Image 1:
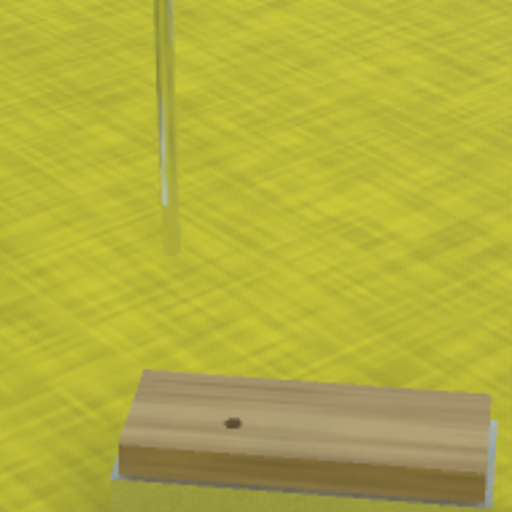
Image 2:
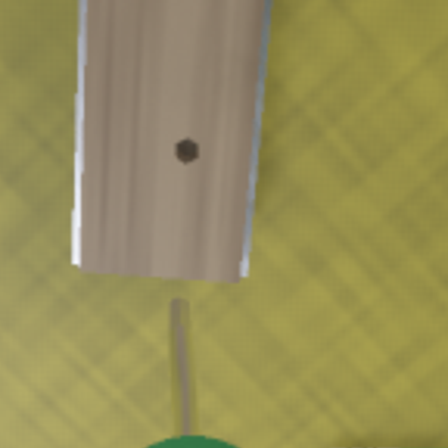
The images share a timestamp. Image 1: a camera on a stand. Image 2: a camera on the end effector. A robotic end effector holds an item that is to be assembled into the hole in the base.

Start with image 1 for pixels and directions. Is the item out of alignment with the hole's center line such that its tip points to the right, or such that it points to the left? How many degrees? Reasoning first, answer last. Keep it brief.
Tip at (171, 252)
30 mm back along its center line: (166, 93)
If it were straight, that would be at (167, 90)
The difference has a component of 1.0 px to the left
At about 6.27 px/mm, that's 1.0 / 6.27 = 0.2 mm
Its back end leans asin(0.2 / 30) = 0° that way
Answer: 0°
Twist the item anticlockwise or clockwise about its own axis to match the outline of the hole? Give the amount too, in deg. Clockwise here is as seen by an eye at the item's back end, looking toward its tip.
Unclear from this view: probably between 10° clockwise and 24° anticlockwise. I'd look again from closer, or from another side.
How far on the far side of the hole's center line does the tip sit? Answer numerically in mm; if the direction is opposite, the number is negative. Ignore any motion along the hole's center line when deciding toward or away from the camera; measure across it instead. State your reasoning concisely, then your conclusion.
Image 1: tip at (171, 252), hole at (233, 422)
Image 2: tip at (179, 307), hole at (186, 151)
Let g be the gap along the axis, d the offset away from image 1's camera, and s the offset to the right in image 1
s ≈ -10.1 mm
In image 1 it looks 28.6 mm out along the axis: 0.82 g + 0.57 d + 0.01 s = 28.6
In image 2 it looks -0.3 mm across the axis (right is positive): -0.99 d - 0.14 s = -0.3
Solving: g = 33.8 mm, d = 1.7 mm
Answer: 1.7
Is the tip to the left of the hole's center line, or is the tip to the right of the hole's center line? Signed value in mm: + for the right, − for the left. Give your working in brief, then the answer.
Tip at (171, 252), hole at (233, 422)
Gap along the axis ≈ 33.6 mm
Pushed straight in, it lands at (176, 418)
Its miss has a component of 57.3 px to the left
Scale that way ≈ 5.69 px/mm
Offset = 57.3 / 5.69 = 10.1 mm
Answer: -10.1
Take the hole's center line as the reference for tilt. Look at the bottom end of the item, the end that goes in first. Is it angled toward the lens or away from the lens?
away
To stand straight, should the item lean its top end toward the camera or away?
away
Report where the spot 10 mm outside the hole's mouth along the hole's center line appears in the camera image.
(232, 375)
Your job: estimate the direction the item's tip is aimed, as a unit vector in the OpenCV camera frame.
[0.00, 0.84, 0.54]
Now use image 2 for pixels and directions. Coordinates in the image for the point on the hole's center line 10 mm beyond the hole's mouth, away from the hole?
(186, 172)
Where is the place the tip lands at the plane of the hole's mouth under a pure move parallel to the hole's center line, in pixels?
(182, 221)
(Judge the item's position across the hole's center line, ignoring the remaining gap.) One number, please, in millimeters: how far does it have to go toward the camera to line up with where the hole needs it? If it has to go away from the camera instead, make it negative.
+10.2 mm
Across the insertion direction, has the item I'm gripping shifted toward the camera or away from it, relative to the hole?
It has shifted away from the camera.
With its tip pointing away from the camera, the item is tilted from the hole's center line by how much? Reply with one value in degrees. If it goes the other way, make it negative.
0
